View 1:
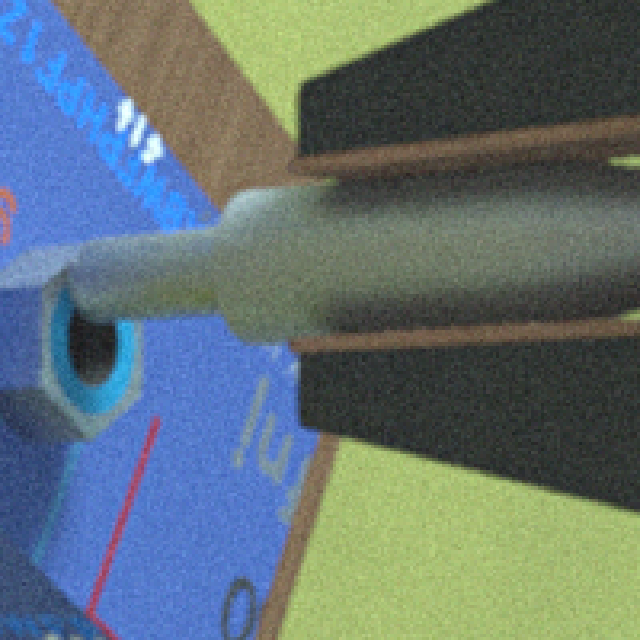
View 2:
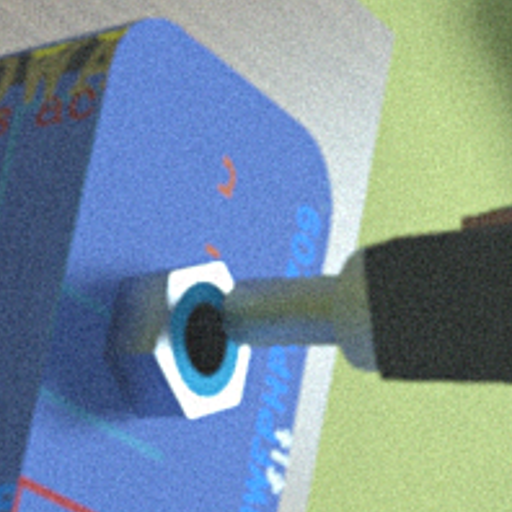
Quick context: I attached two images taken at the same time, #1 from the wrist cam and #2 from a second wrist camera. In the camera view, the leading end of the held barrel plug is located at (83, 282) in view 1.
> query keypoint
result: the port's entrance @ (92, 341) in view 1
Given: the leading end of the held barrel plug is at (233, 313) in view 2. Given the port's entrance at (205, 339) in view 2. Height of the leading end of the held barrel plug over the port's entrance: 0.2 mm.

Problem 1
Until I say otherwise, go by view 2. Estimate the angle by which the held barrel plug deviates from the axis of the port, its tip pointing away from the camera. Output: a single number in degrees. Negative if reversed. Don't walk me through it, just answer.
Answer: 0

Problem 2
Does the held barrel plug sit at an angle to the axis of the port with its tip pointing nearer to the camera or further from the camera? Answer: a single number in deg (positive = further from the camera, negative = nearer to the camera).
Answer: 0

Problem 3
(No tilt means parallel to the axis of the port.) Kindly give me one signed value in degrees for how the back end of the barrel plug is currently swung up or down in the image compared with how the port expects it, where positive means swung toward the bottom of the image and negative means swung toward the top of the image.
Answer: +2°

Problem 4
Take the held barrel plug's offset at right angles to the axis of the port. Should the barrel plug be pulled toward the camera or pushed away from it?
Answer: pulled

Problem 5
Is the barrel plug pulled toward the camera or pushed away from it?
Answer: pushed

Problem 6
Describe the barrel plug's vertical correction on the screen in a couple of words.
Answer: Move it down

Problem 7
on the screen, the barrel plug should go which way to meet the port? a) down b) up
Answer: a
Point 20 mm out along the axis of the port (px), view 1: (408, 323)
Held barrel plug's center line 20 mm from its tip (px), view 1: (407, 256)
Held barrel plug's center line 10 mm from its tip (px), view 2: (353, 309)
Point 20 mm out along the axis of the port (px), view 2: (461, 321)
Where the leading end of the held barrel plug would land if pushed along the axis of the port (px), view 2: (231, 313)
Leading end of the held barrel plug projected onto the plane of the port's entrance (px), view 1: (80, 282)

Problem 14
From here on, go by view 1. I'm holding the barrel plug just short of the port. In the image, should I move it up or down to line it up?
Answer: down

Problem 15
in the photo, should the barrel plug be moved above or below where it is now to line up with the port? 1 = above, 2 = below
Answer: 2
